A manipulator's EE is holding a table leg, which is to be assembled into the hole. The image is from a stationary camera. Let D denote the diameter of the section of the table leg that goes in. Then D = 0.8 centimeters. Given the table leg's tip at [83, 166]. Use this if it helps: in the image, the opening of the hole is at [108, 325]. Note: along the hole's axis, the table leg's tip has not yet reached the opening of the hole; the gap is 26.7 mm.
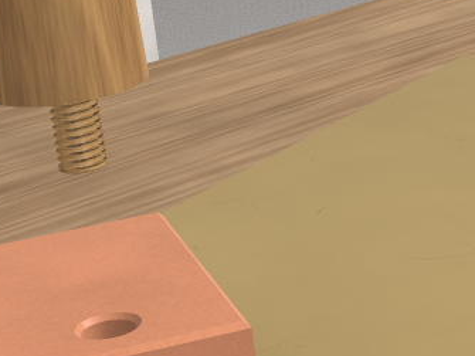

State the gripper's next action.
It's lined up and straight, so slide it straight in.
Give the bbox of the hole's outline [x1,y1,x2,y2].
[80, 314, 136, 337]
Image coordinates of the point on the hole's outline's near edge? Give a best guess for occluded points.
[109, 336]
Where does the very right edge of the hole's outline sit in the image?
[136, 320]
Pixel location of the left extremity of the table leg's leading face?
[59, 170]
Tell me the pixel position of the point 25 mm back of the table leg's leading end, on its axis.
[59, 12]
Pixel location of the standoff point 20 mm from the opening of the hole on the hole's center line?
[90, 207]
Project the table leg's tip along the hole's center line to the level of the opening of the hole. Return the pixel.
[107, 324]
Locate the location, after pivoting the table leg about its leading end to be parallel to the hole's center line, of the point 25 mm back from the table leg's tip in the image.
[59, 12]
